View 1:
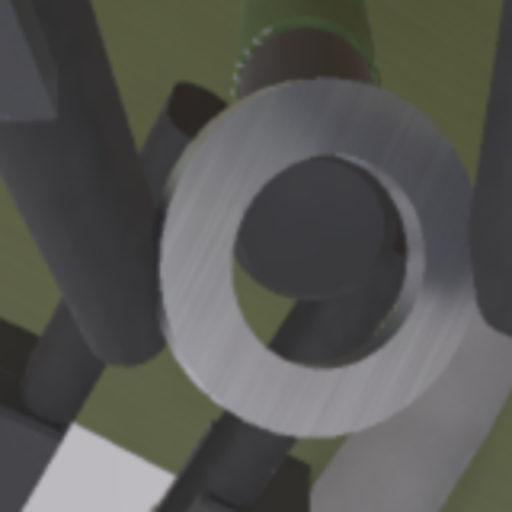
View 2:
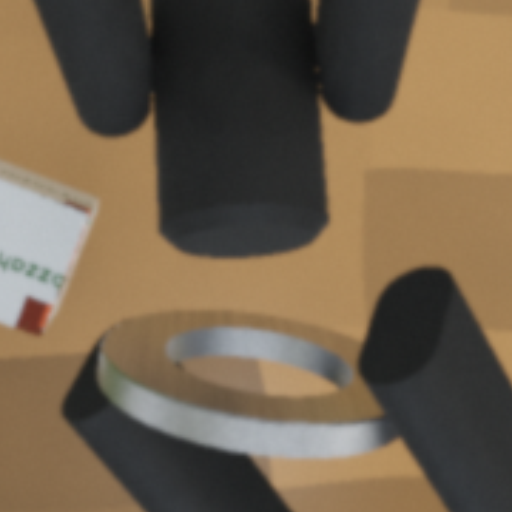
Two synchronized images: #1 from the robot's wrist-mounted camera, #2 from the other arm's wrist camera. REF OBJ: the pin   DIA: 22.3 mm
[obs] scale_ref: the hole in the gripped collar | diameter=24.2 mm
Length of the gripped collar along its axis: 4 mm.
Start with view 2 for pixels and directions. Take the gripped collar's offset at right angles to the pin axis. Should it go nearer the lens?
Yes

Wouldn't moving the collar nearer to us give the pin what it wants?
Yes

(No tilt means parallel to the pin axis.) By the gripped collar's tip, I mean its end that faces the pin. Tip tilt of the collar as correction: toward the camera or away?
As correction, the tip should be tilted 27° away from the camera.

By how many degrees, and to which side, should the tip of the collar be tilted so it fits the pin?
12° to the left

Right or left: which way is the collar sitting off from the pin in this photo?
right

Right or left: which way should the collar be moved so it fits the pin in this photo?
left

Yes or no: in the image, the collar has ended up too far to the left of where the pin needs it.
No
